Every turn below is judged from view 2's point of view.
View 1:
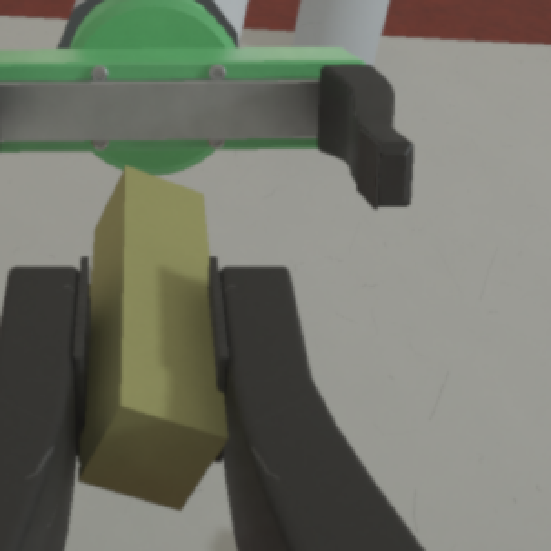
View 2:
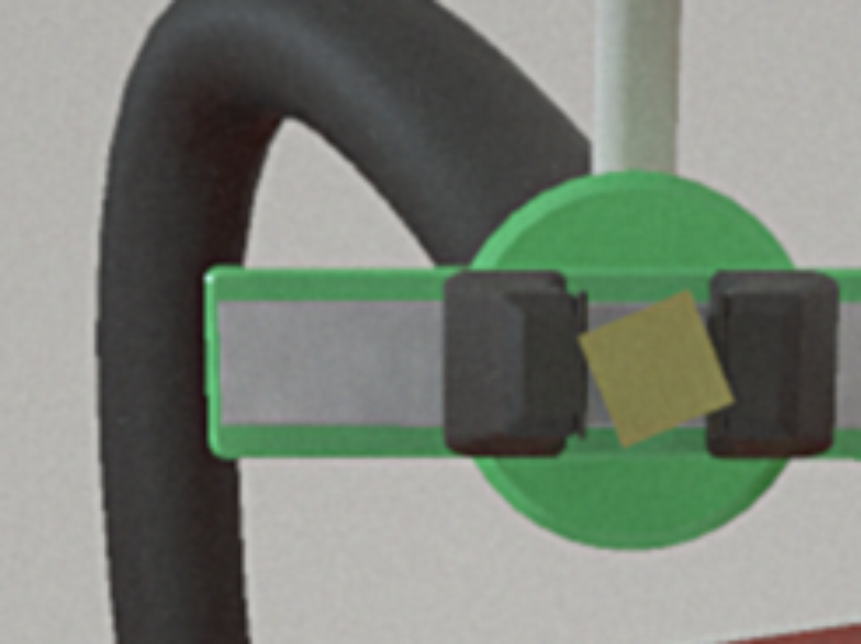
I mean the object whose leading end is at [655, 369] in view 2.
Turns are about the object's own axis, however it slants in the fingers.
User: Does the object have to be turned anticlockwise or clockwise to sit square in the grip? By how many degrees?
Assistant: 23 degrees clockwise
